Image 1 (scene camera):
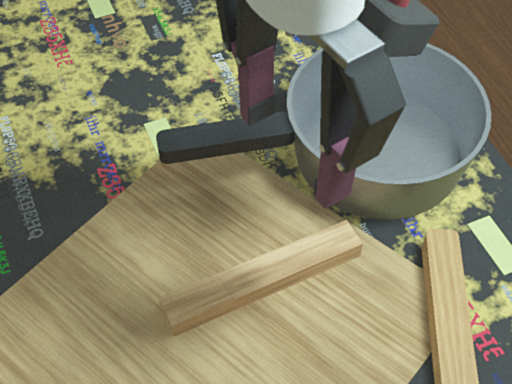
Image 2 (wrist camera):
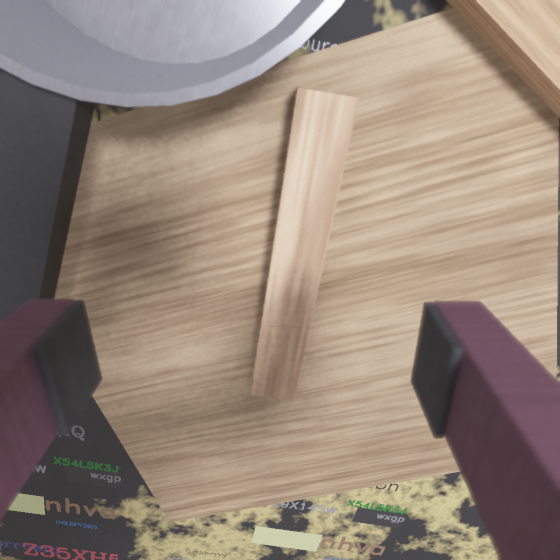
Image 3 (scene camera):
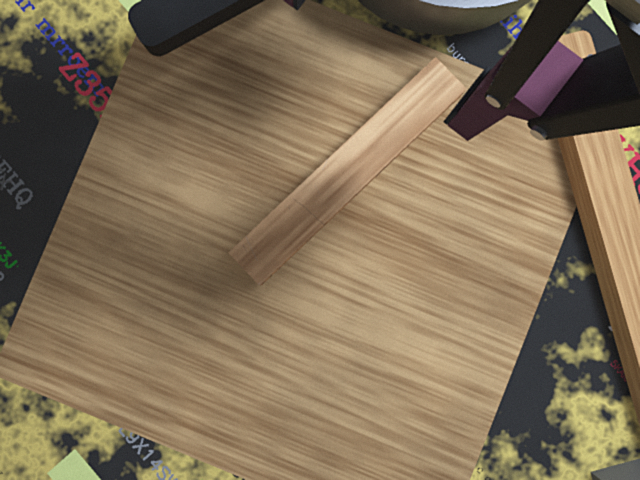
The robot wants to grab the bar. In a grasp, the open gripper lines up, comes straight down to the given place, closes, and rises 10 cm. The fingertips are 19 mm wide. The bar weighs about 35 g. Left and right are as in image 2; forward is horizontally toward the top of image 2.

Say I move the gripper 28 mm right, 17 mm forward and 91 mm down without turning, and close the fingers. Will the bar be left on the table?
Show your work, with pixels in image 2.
Open fingertips: (257, 169) and (429, 169)
Their height above the table: 24 mm
Way in: clear.
Between the pads: nothing. They close 7 mm short of it.
Answer: Yes

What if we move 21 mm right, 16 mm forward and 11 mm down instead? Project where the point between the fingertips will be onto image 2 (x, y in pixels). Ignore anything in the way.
(356, 251)

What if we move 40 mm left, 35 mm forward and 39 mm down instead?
(105, 138)

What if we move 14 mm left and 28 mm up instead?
(141, 450)

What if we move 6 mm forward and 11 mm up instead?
(249, 352)
